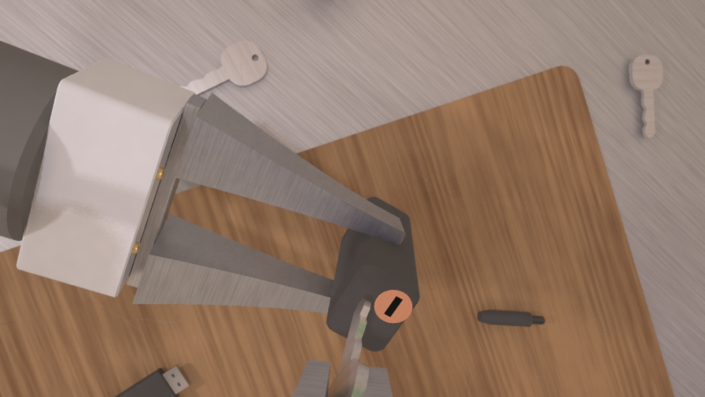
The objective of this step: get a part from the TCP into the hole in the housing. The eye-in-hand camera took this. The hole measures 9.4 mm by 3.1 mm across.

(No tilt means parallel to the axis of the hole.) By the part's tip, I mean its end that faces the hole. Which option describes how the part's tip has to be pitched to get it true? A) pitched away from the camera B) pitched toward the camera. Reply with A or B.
A
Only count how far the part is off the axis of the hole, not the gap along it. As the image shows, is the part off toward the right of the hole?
No
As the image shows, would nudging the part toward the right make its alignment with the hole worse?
No
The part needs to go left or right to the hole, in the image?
Right
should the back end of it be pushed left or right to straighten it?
right
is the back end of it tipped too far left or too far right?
left
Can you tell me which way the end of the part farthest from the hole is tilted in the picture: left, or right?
Left
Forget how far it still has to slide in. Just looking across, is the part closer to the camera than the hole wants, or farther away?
closer
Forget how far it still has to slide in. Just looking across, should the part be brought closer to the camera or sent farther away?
farther away
